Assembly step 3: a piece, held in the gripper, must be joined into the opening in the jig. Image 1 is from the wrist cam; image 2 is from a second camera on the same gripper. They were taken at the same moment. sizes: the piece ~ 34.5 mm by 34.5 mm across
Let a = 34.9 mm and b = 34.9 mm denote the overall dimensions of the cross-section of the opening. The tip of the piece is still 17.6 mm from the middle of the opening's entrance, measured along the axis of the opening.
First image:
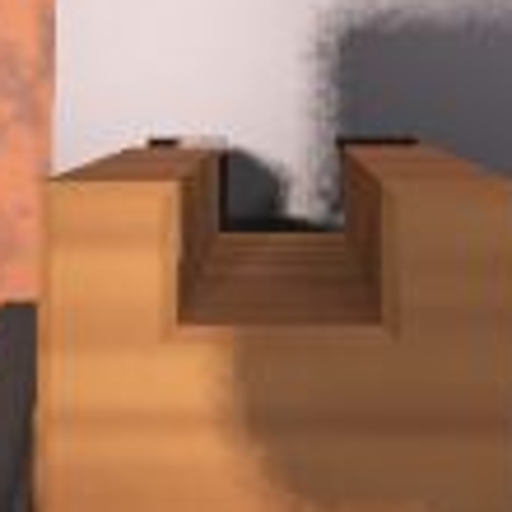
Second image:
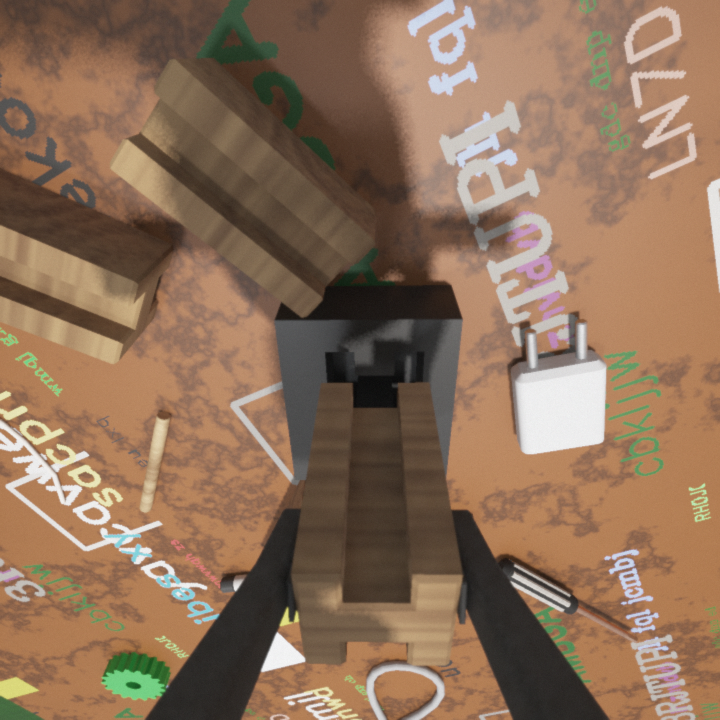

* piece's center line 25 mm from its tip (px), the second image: [375, 476]
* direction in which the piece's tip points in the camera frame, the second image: [0.02, -0.54, 0.84]
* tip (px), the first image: [281, 296]
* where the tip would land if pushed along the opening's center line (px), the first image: [281, 277]
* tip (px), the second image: [375, 422]
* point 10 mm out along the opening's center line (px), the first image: [282, 287]
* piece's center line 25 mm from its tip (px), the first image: [281, 331]
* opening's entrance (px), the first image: [282, 277]
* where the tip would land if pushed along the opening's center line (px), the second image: [375, 392]
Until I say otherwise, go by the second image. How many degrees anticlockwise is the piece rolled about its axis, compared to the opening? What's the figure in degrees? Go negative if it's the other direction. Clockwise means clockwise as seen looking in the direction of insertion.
0
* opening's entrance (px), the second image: [374, 392]
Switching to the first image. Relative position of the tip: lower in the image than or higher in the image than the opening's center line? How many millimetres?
0.0 mm
